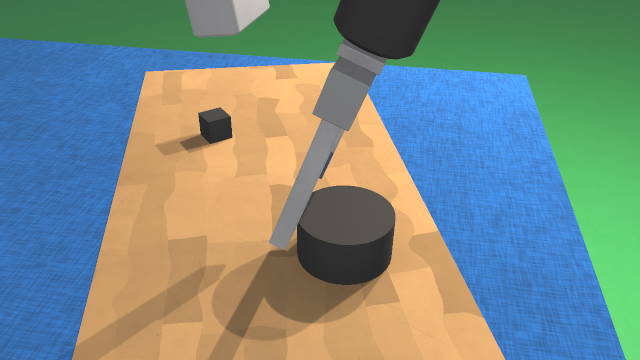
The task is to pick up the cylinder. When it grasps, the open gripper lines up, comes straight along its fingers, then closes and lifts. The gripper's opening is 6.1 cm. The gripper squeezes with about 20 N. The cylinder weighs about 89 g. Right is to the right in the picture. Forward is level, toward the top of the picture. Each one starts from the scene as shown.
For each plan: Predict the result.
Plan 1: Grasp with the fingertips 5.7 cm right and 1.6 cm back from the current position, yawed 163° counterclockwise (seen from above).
The fingers miss it, and close on air.
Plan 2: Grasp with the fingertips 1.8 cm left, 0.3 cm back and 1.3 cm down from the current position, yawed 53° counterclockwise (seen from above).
The fingers miss it, and close on air.
